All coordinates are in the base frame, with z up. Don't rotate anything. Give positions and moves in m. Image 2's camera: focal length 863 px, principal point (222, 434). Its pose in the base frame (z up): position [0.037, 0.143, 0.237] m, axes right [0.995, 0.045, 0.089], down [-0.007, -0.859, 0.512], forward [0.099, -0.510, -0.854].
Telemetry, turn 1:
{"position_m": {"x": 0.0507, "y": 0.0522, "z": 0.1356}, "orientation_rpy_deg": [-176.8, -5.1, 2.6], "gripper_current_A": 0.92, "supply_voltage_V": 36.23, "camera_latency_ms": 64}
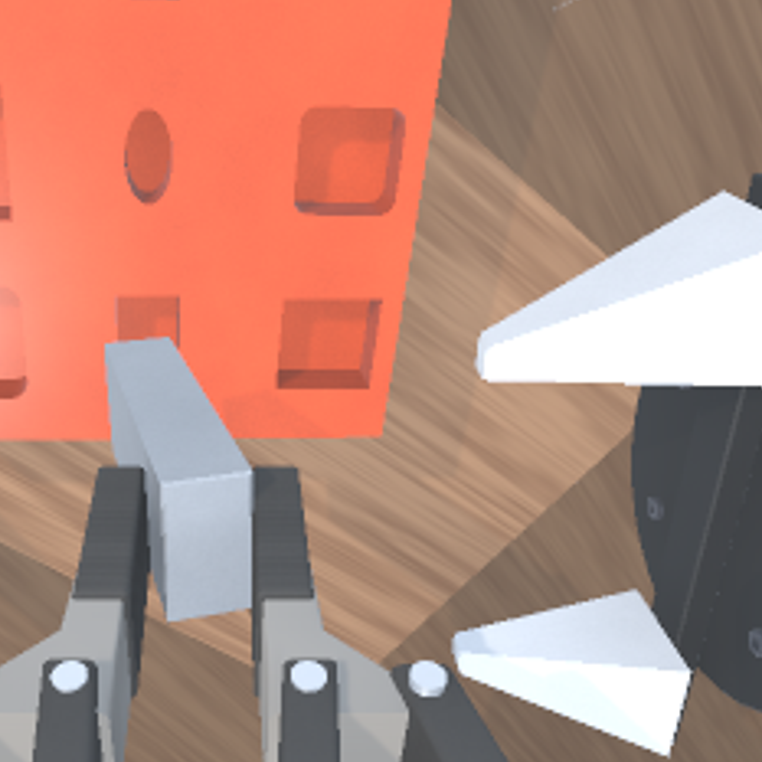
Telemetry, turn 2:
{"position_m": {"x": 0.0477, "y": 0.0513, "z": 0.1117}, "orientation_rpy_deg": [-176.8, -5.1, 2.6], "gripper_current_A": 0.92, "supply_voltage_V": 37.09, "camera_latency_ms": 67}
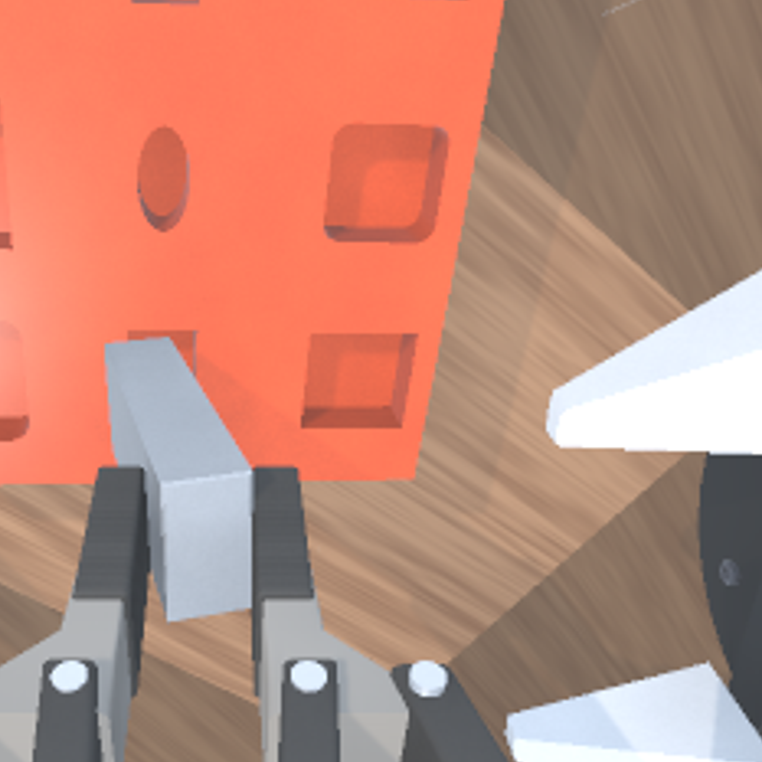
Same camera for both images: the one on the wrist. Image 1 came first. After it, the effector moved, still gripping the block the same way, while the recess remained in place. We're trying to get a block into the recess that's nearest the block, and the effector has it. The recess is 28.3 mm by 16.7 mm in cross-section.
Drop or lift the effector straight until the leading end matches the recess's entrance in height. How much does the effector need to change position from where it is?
{"x": 0.0000, "y": 0.0000, "z": -0.0092}

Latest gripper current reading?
0.92 A
